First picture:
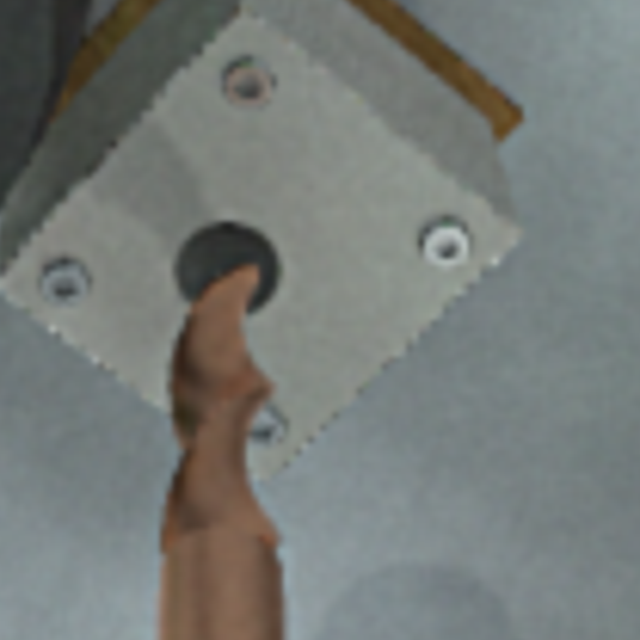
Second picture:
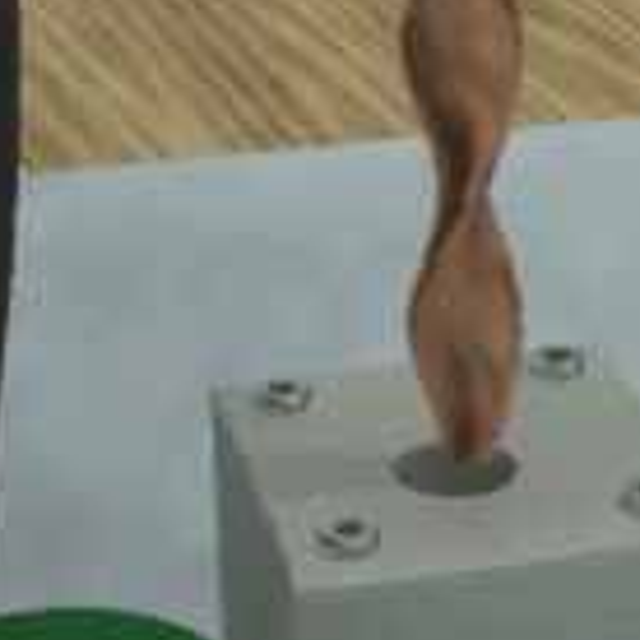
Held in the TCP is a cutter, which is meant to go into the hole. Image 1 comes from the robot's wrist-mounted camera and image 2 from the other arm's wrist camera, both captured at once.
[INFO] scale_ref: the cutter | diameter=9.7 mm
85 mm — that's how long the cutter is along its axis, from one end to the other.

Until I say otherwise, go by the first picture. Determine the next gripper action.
Shift the cutter 0.6 mm right and 1.5 mm towards the camera. Then slide it straight in.
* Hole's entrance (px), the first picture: (227, 271)
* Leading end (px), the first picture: (221, 299)
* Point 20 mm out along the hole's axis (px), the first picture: (228, 369)
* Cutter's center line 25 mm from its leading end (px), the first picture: (221, 430)
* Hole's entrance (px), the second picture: (455, 468)
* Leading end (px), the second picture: (465, 441)
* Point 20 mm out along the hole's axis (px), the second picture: (452, 248)
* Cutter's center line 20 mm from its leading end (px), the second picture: (462, 217)
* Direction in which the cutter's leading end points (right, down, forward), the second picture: [0.01, 0.93, 0.36]
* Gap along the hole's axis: 3.2 mm
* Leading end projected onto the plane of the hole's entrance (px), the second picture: (466, 475)
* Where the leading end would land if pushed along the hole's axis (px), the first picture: (221, 284)
